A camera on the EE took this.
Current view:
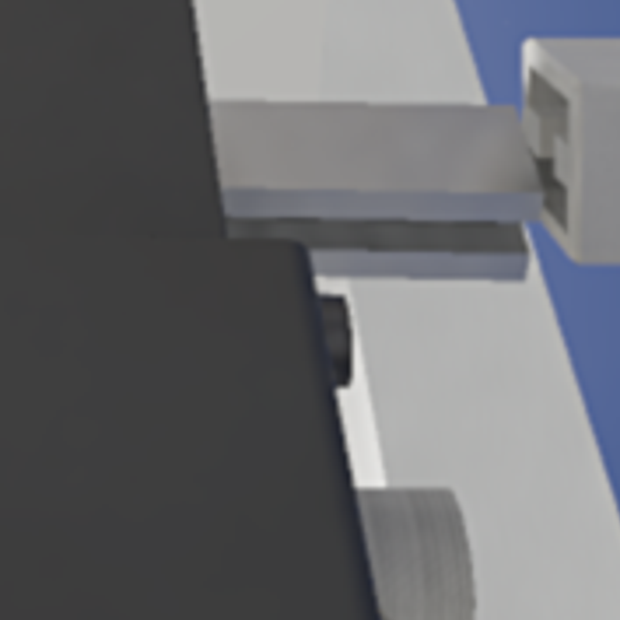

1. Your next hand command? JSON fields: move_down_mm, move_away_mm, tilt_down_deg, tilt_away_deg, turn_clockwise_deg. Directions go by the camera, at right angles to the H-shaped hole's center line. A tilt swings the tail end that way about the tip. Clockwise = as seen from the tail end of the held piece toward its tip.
{"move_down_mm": -3.5, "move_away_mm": -7.6, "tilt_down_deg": 1, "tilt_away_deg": 0, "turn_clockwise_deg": -26}

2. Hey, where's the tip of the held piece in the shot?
(520,192)

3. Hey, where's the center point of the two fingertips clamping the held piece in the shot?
(46,127)

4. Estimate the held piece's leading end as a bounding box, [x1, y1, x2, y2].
[499, 105, 542, 280]

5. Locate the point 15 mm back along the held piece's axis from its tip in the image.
(334,188)

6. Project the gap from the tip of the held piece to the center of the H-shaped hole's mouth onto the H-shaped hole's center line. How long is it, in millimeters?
0.3 mm

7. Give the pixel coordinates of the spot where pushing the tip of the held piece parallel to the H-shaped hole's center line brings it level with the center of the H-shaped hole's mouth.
(523,192)

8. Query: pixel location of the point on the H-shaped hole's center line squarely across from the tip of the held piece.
(543,146)
